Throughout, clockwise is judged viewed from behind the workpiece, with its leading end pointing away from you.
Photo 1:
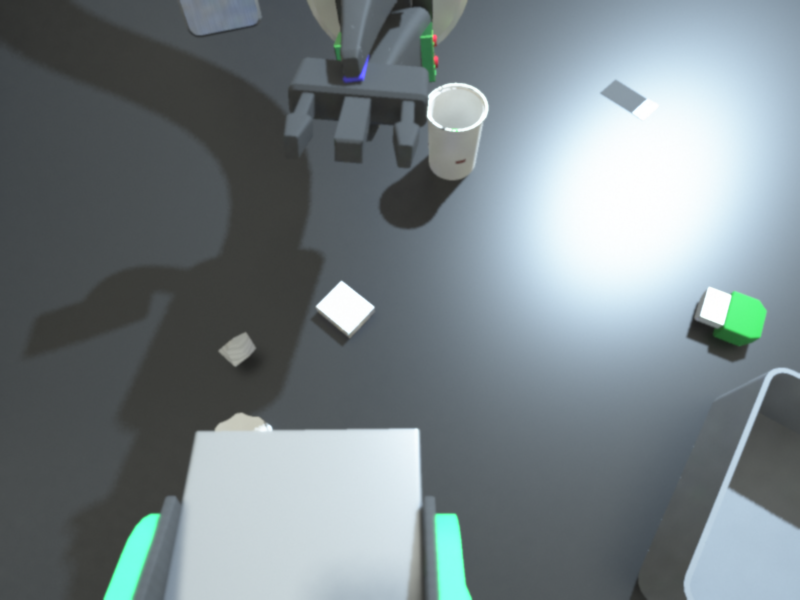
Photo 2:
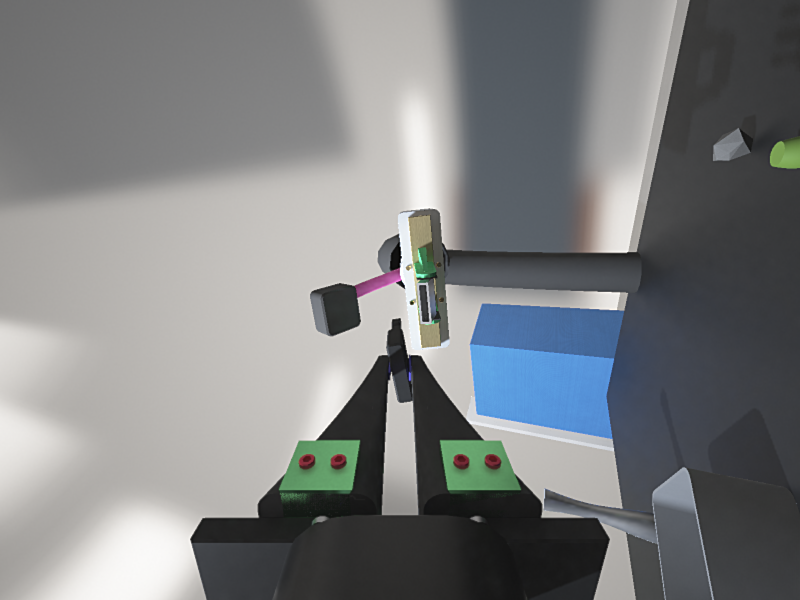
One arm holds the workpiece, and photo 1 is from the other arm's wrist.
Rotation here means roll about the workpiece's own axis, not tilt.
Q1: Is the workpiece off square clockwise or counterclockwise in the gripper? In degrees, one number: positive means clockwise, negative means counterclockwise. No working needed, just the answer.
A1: -10
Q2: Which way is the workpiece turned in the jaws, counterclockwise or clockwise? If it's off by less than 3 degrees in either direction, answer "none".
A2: counterclockwise
